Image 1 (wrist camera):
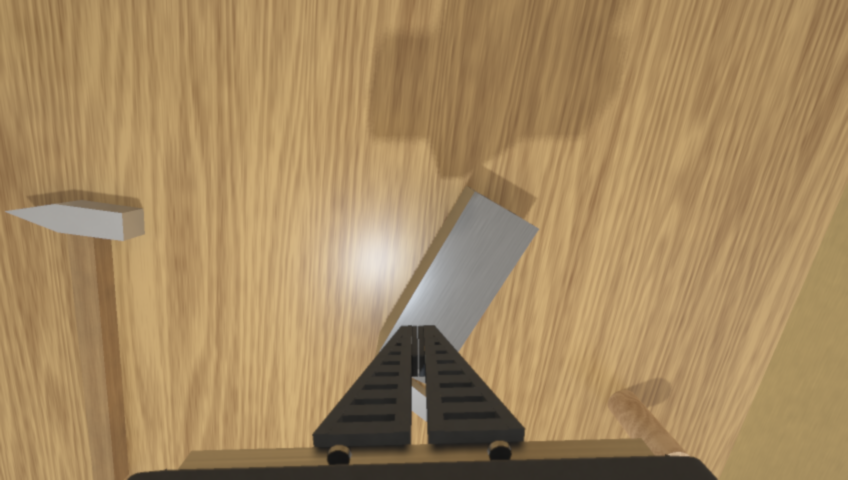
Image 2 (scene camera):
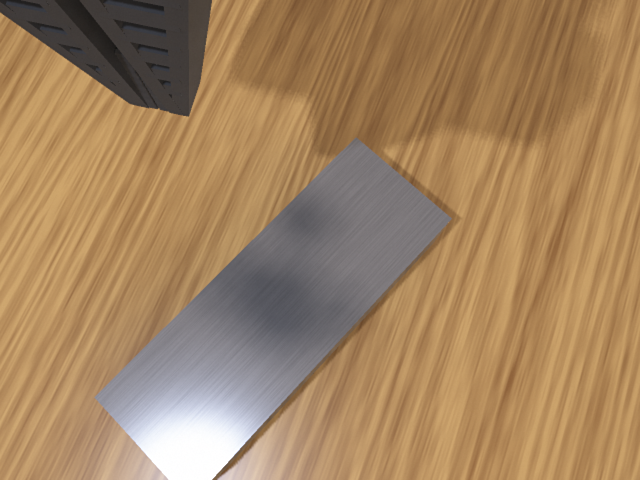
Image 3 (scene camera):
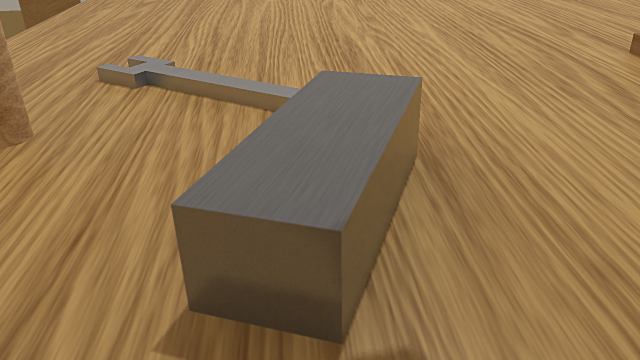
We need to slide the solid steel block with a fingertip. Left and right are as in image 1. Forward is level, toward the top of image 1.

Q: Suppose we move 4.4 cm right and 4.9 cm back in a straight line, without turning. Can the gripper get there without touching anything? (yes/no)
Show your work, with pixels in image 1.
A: Path of the gripper's tip: [417, 334] to [518, 433]
Height above the table: 13.7 cm to 13.7 cm
Nothing is in the way.
Answer: yes
